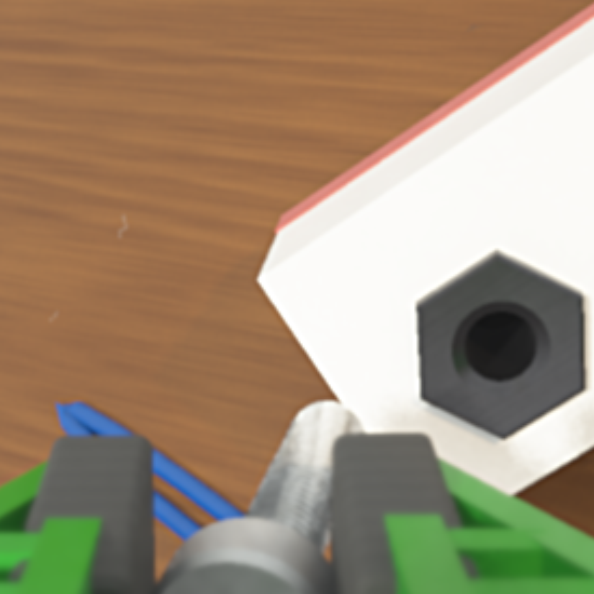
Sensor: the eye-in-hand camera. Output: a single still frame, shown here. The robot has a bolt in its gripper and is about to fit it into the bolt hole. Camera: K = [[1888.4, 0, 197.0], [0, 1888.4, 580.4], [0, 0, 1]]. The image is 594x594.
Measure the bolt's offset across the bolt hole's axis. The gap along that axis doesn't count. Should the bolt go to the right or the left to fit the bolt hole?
It should go to the right.

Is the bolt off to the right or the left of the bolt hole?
It's off to the left.

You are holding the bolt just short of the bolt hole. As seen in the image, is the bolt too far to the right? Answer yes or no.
No

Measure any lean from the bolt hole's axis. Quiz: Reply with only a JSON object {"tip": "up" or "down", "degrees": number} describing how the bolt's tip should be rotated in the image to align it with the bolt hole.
{"tip": "down", "degrees": 2.5}

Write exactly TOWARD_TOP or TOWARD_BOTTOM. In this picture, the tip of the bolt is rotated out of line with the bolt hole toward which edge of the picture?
TOWARD_TOP

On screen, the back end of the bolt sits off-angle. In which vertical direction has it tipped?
Down

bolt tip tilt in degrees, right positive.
5.2

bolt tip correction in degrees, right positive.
-5.2
